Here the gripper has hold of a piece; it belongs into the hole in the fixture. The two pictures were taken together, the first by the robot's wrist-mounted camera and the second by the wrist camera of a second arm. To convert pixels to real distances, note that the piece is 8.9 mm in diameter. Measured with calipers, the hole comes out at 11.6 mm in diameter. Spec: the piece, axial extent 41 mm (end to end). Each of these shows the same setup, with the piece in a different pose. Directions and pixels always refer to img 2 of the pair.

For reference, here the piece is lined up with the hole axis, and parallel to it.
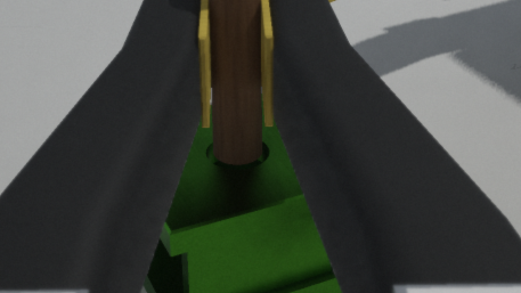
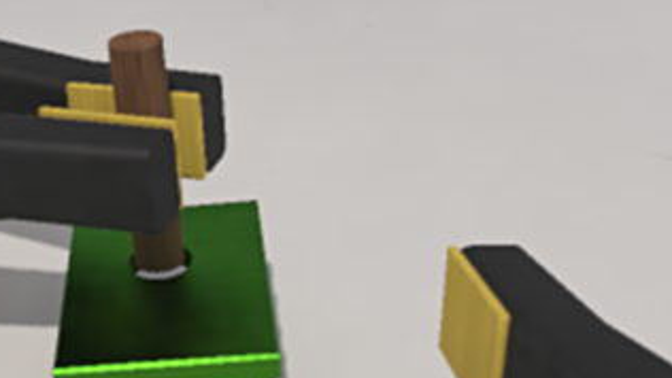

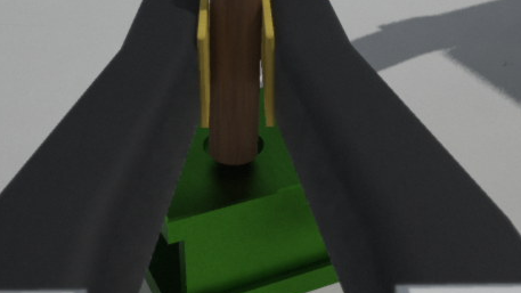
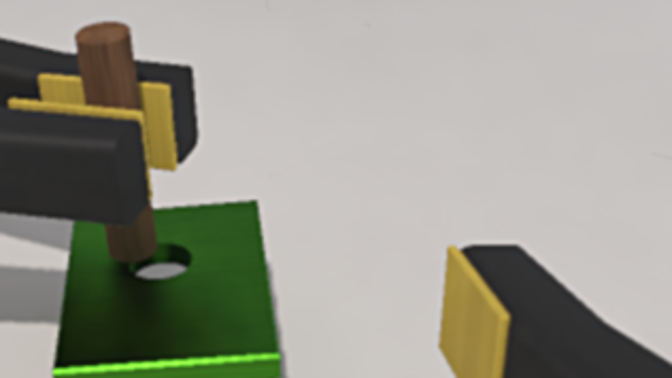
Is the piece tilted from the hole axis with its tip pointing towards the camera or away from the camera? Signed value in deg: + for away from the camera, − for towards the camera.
+2

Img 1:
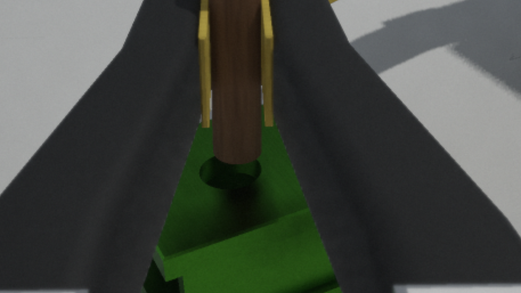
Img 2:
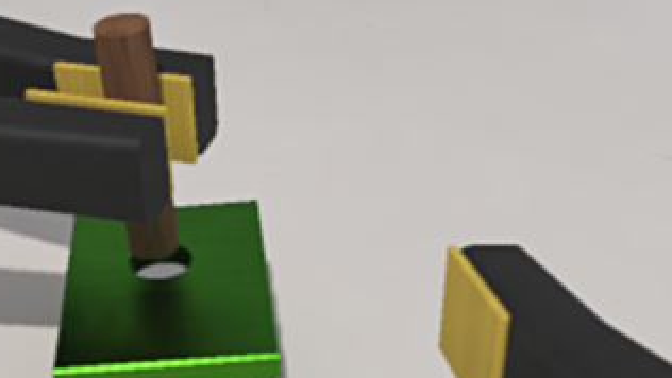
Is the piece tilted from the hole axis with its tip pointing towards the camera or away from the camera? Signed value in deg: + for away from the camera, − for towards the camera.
+3

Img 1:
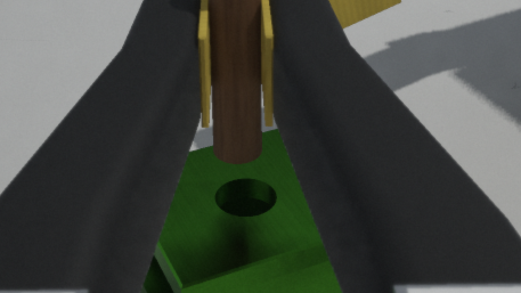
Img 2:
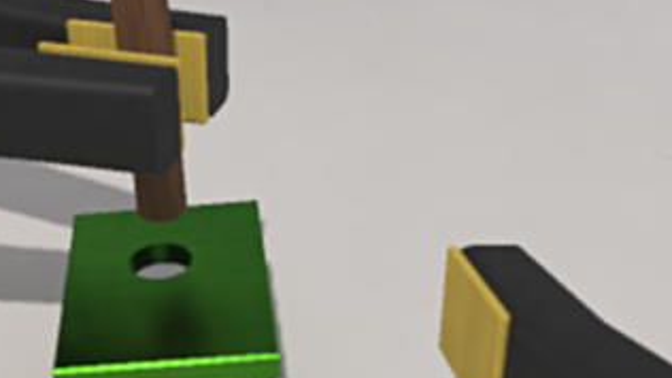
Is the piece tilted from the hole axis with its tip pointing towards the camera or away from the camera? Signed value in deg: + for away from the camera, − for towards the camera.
0

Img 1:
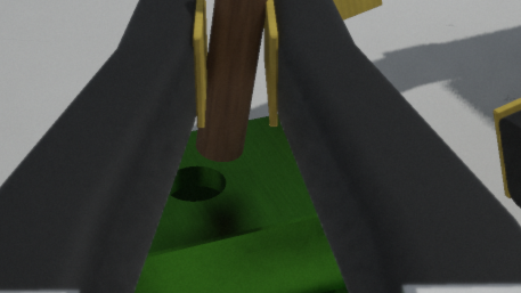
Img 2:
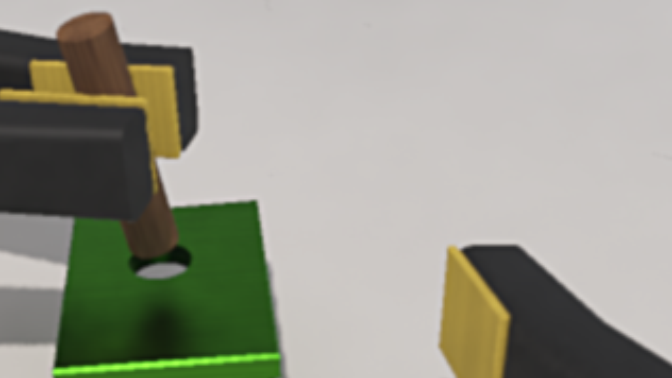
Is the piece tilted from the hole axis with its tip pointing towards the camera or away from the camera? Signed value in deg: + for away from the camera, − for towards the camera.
+5
